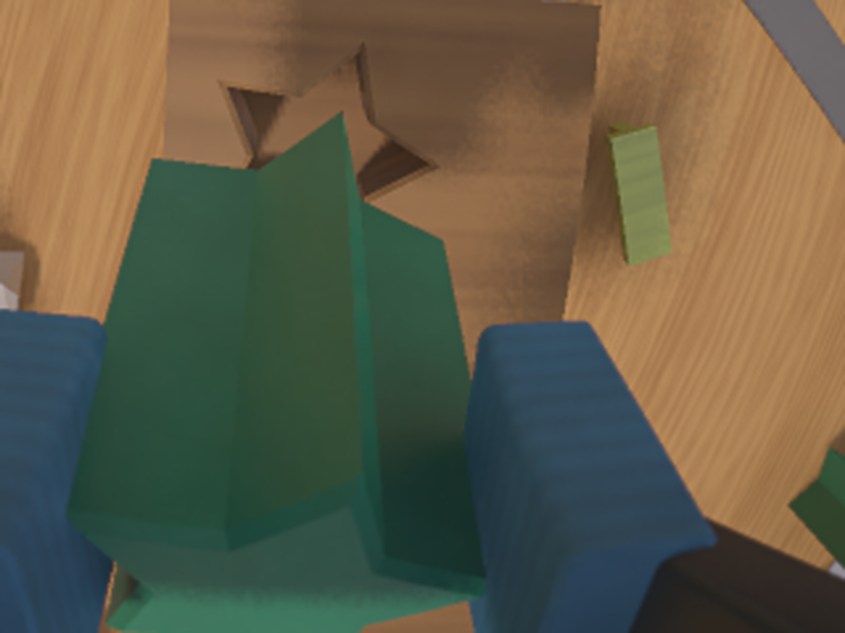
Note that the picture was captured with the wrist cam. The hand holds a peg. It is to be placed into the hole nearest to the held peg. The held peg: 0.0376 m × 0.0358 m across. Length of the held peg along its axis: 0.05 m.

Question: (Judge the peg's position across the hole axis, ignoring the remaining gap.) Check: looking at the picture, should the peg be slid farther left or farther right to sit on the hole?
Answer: Farther right

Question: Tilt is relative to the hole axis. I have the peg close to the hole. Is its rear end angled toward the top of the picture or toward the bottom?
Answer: Bottom

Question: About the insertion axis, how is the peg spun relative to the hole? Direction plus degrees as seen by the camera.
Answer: CCW 2°

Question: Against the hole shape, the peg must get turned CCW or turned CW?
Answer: CW
